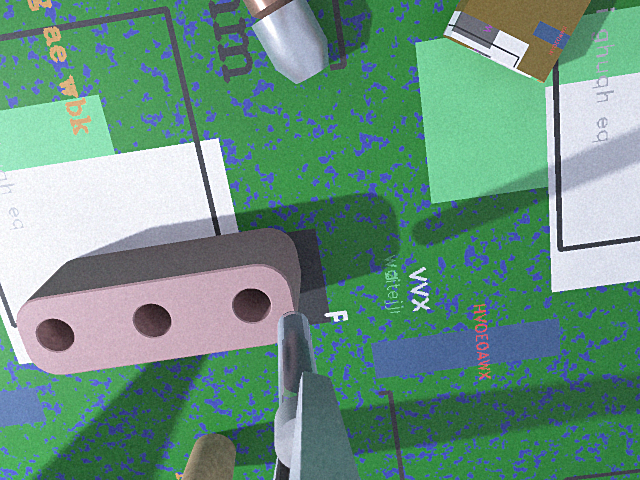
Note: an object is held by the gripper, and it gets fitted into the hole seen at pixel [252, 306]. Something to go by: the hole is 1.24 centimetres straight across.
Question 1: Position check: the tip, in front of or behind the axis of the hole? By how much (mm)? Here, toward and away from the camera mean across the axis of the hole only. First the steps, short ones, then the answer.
Tip at (293, 325), hole at (252, 306)
Gap along the axis ≈ 7.2 mm
Pushed straight in, it lands at (294, 314)
Its miss has a component of 1.3 px away from the viewer
Scale that way ≈ 2.71 px/mm
Offset = 1.3 / 2.71 = 0.5 mm
So: Behind, 0.5 mm

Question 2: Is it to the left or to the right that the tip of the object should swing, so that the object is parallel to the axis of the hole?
Right

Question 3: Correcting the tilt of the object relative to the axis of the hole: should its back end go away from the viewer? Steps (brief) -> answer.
If it were straight, the object would be seen about 29° from end-on
It's seen about 19° from end-on
Its back end leans 29 - 19 = 10° toward the viewer, so its tip points away from the viewer
So: Yes

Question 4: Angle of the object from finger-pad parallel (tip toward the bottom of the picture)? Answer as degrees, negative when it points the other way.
6

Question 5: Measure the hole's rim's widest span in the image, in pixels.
38 px

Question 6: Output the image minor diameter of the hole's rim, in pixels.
34 px

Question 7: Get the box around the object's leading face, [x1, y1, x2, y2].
[279, 311, 307, 338]

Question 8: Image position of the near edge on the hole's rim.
(254, 289)

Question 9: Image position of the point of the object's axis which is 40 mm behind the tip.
(298, 375)

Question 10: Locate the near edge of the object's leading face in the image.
(295, 311)

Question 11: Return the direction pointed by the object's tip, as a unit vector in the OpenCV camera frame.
[-0.07, -0.19, 0.98]

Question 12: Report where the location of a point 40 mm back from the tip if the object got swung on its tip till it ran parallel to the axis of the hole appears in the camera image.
(285, 399)
